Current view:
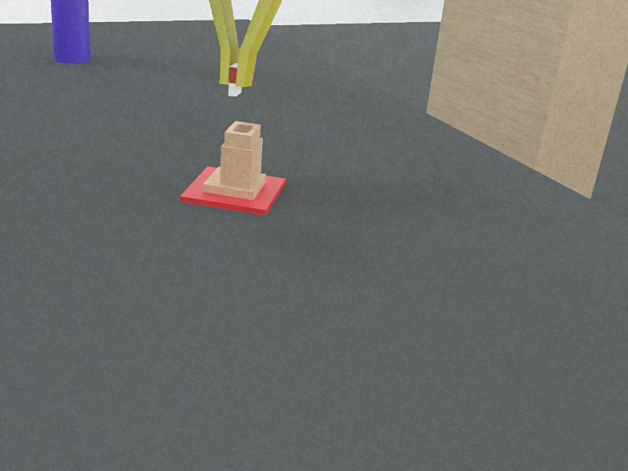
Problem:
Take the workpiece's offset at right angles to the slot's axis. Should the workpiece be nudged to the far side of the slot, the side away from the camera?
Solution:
No
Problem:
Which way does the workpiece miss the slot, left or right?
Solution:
left
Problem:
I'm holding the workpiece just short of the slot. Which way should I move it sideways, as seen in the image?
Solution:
Right.
